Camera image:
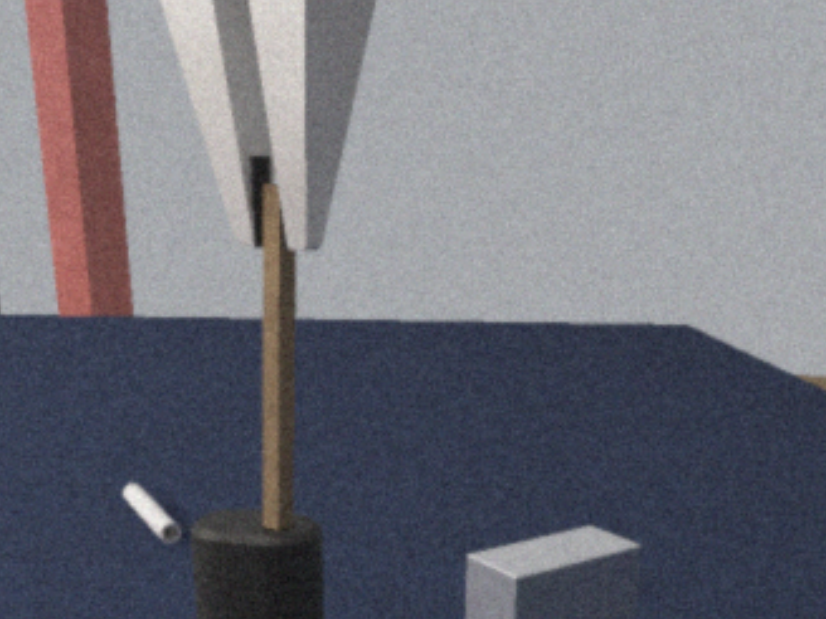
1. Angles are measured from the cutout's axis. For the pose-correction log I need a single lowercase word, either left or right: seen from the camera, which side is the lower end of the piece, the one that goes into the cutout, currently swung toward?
left
